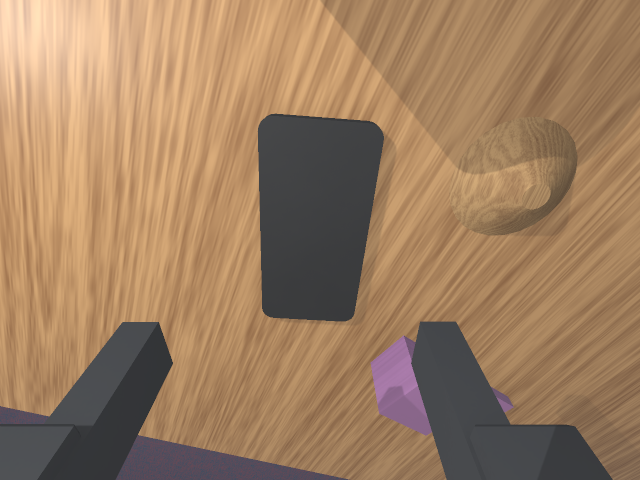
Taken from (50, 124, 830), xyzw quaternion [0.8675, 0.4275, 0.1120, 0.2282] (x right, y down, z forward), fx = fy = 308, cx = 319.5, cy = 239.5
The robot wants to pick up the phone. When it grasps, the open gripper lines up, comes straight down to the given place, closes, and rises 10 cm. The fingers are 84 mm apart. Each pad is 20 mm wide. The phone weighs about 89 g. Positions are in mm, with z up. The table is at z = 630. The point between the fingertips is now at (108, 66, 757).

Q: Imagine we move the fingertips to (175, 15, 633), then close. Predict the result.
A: It's held firmly, and lifts cleanly.

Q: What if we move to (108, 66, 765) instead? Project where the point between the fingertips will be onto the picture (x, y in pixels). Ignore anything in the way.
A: (288, 363)

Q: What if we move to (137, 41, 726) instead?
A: (294, 349)

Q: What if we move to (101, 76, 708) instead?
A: (304, 241)

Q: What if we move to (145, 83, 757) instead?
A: (390, 379)

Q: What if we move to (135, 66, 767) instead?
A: (338, 409)

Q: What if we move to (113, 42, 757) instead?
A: (249, 378)

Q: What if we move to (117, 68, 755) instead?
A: (311, 351)

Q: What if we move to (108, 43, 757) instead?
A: (241, 370)
